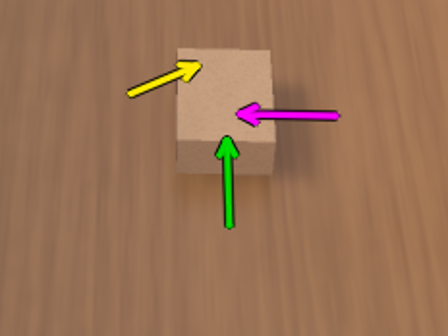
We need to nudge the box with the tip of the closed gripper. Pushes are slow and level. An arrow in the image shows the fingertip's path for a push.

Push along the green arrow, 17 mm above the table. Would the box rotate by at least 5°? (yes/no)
no
